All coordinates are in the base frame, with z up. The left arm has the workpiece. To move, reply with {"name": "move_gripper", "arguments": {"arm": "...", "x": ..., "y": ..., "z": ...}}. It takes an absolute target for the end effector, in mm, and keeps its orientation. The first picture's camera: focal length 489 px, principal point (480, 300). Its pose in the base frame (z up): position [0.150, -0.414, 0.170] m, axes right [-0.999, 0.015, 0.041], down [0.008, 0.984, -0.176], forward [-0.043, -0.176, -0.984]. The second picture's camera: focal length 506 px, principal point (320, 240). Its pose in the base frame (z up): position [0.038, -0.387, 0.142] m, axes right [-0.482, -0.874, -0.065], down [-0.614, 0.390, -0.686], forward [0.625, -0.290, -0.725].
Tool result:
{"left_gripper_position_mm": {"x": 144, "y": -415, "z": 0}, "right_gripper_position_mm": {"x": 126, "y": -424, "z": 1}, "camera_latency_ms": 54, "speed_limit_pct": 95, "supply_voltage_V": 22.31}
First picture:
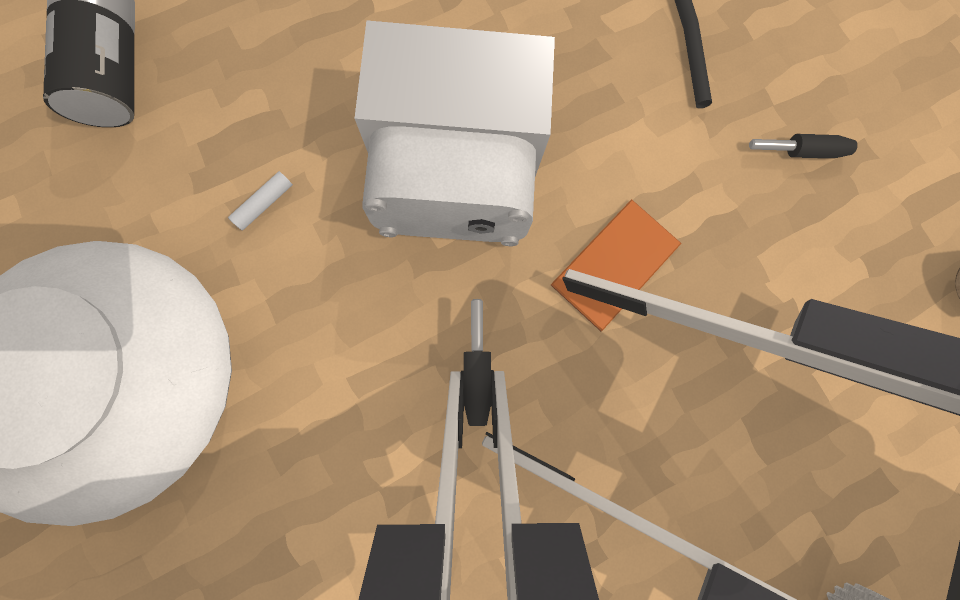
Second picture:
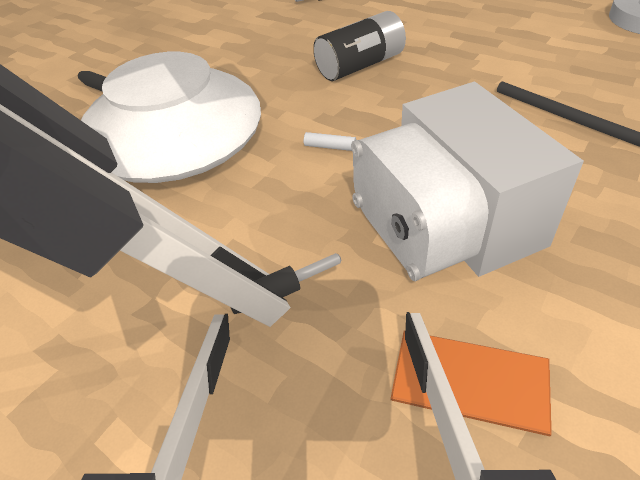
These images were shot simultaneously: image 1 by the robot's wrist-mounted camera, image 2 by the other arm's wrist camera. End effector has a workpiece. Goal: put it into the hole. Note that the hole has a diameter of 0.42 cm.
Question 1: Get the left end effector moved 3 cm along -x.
{"name": "move_gripper", "arguments": {"arm": "left", "x": 114, "y": -415, "z": 0}}

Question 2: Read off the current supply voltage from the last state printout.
22.31 V
